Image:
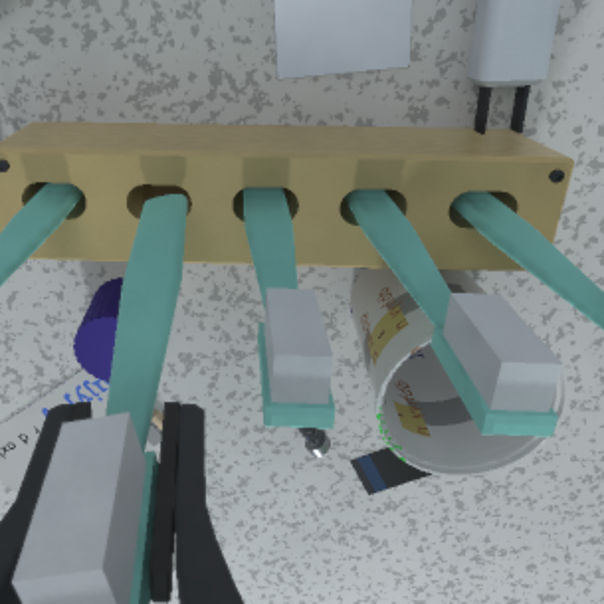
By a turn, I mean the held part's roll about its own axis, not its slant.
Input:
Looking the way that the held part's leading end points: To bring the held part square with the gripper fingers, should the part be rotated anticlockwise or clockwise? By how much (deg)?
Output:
12° clockwise

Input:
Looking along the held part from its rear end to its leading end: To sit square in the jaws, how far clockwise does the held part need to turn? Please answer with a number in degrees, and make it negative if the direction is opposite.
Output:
12

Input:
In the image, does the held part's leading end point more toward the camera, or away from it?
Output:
Away
